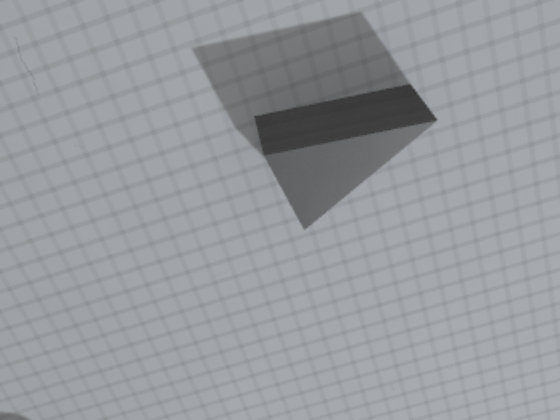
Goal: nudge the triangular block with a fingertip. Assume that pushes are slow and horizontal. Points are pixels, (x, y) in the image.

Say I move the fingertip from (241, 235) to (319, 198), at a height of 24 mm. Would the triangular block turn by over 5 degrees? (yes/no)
yes
